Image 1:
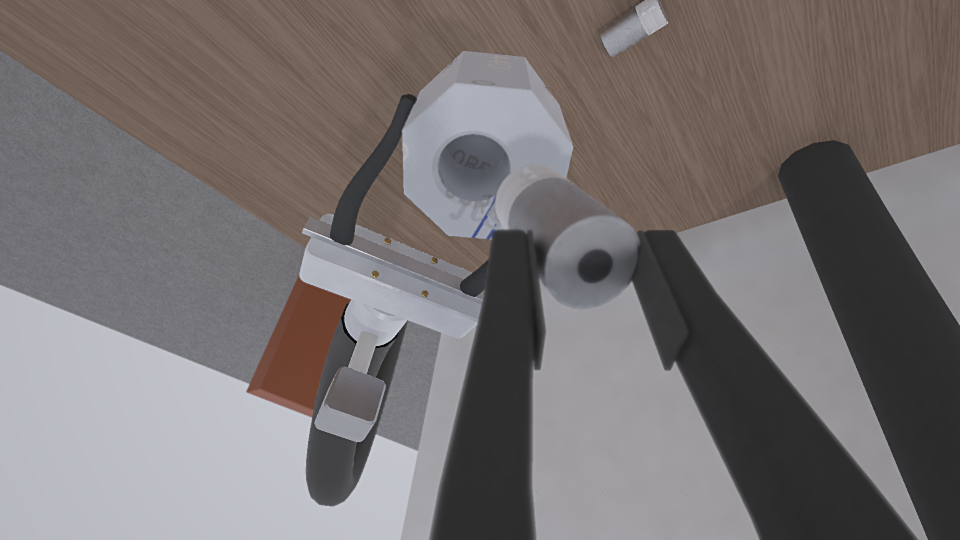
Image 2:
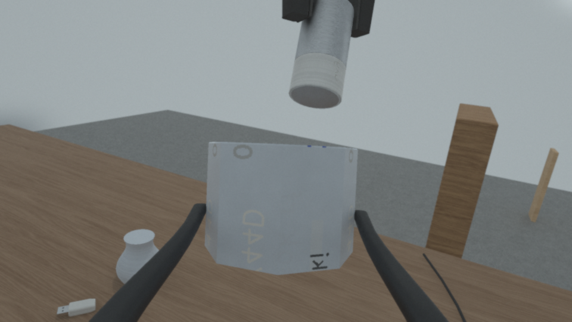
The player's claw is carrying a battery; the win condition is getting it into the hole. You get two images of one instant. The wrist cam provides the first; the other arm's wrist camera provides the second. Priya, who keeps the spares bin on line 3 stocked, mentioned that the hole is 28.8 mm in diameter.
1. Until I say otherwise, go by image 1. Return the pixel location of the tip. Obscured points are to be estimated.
[531, 200]
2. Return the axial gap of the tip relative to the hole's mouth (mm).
24 mm
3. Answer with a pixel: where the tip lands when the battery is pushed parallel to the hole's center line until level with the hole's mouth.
[527, 170]
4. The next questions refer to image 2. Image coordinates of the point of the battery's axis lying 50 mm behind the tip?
[329, 10]
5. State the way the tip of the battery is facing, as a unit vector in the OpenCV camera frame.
[-0.17, 0.95, -0.25]
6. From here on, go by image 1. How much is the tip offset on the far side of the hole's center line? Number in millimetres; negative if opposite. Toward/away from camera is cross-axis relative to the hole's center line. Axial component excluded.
0
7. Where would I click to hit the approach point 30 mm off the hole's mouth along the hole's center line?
[470, 211]
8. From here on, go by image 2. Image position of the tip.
[314, 98]
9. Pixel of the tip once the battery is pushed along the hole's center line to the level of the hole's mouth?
[312, 146]
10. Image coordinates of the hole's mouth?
[274, 144]
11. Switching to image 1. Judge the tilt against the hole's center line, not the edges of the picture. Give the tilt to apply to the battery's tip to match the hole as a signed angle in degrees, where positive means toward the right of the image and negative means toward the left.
+14°
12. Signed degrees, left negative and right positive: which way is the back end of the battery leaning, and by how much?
+14°
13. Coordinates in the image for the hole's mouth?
[473, 171]
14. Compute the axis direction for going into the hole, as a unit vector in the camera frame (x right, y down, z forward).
[0.02, -0.61, 0.79]
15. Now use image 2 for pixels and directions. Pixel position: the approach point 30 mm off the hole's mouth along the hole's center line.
[277, 79]
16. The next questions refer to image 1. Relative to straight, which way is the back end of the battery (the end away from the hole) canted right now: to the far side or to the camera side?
Camera side
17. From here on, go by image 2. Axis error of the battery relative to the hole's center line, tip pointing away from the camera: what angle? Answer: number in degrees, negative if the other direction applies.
-16
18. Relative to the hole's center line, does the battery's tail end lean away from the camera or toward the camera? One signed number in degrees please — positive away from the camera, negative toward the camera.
16
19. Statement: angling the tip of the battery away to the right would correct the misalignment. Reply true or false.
true
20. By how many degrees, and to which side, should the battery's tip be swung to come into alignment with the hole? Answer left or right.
7 degrees, right
